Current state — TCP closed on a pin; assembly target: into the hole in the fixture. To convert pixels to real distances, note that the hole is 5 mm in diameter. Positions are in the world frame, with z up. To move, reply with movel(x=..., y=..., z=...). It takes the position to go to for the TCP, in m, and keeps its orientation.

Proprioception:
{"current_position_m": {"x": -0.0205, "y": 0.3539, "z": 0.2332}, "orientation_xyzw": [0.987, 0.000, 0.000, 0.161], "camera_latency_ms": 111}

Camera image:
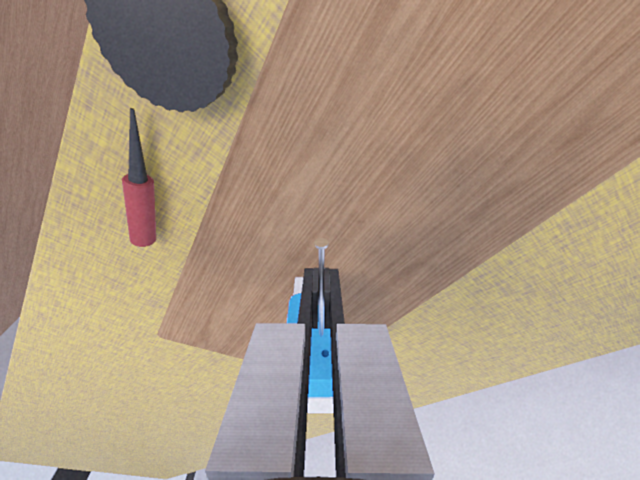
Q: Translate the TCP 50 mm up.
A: movel(x=-0.0205, y=0.3539, z=0.2832)
